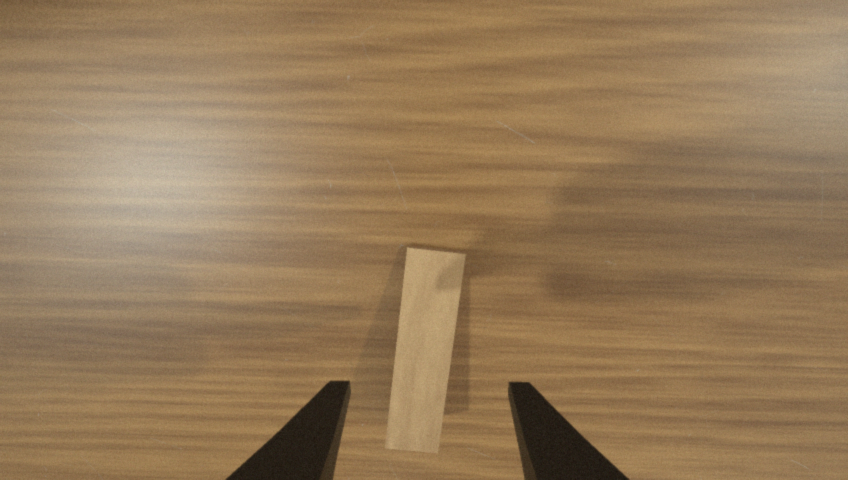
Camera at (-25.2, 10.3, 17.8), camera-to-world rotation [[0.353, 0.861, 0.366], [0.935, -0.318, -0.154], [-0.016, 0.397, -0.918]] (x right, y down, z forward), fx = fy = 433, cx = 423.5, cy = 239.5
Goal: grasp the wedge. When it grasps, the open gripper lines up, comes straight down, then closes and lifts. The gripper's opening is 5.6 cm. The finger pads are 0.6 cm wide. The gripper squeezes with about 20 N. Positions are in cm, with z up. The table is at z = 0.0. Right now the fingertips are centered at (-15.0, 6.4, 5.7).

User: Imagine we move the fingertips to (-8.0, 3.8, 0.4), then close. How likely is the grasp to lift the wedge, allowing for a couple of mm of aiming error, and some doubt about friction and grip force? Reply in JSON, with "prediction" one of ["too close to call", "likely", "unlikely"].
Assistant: {"prediction": "too close to call"}
